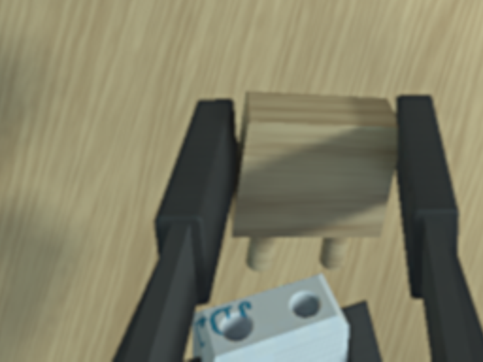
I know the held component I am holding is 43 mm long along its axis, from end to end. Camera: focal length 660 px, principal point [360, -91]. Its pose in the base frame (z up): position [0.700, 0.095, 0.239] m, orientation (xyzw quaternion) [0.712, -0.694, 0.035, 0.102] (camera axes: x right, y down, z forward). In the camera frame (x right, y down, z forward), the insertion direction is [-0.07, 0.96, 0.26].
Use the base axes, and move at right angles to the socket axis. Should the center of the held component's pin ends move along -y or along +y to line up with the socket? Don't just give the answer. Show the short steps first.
Move right ≈ -5.4 mm, along [-0.02, -0.99, 0.11]
Move farther from the camera ≈ 0.8 mm, along [0.18, -0.11, -0.98]
y: -5.4 × -0.99 + 0.8 × -0.11 = 5.3 mm
=> +y
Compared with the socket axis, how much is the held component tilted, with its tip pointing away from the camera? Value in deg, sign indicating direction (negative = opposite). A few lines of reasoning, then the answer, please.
If it were straight, the held component would be seen about 46° from end-on
It's seen about 49° from end-on
Its tail end leans 49 - 46 = 3° farther from the camera, so its tip points closer to the camera
=> -3
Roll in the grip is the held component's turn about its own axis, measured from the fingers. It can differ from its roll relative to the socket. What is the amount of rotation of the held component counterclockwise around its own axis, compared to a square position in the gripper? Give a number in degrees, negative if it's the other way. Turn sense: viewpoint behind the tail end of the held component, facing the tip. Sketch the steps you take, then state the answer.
Across its tip, its midline runs from [245, 263] to [344, 261]
Square in the fingers, that would run from [246, 256] to [345, 269]
So it's rolled about 11° counterclockwise
=> +11
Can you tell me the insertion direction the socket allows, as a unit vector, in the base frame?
[-0.98, 0.00, -0.18]
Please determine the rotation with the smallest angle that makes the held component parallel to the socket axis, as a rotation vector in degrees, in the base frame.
[-1, -1, 6]
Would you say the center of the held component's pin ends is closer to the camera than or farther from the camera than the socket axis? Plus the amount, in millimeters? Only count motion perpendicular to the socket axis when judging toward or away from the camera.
Closer, 0.8 mm
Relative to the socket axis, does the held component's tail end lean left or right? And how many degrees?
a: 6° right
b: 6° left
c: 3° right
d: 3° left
a
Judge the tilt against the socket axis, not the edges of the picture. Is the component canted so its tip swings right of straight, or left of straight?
Left
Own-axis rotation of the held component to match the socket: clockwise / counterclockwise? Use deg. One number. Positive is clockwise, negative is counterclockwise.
-13
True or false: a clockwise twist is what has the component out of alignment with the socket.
True
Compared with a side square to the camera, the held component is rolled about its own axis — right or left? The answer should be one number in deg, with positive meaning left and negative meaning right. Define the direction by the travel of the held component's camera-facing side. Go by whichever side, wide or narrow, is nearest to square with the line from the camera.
-14
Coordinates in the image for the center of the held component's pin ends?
[296, 262]
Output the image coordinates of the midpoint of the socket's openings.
[272, 315]
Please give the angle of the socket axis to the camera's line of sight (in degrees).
43°
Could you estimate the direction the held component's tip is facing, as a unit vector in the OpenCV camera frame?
[-0.17, 0.96, 0.22]
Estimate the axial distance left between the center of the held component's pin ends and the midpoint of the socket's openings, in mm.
17.2 mm
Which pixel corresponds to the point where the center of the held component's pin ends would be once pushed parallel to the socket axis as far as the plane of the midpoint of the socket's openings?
[293, 317]
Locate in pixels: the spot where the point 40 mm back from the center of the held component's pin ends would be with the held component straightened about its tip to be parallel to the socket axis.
[303, 121]
